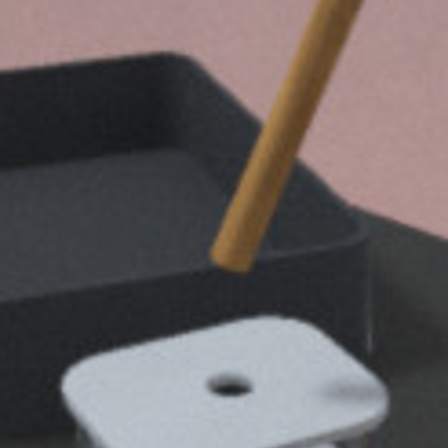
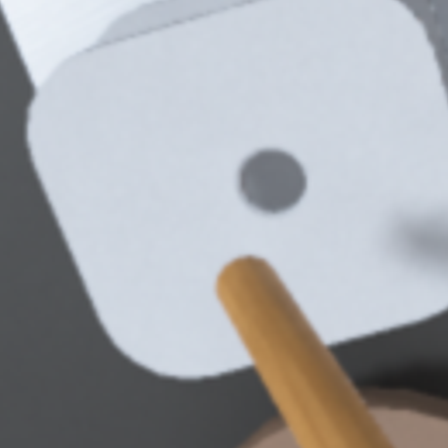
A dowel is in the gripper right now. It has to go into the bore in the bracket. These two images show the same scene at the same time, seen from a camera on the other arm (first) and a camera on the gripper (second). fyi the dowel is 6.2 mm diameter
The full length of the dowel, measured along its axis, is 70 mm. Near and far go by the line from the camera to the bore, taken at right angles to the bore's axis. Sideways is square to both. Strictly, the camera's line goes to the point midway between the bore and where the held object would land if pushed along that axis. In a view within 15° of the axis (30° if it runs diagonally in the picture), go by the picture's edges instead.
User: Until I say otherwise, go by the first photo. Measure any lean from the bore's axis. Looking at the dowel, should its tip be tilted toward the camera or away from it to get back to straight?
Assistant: toward

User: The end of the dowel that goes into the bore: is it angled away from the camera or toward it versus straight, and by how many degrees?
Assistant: Away from the camera, 2°

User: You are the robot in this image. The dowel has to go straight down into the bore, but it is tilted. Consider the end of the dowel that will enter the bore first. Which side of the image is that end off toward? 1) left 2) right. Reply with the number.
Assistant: 1

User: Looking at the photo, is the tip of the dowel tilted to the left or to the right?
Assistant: To the left.

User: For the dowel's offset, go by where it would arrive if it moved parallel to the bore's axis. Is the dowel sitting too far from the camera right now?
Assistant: No

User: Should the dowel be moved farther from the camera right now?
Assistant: Yes

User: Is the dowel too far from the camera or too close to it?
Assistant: Too close to the camera, by 3.1 mm.
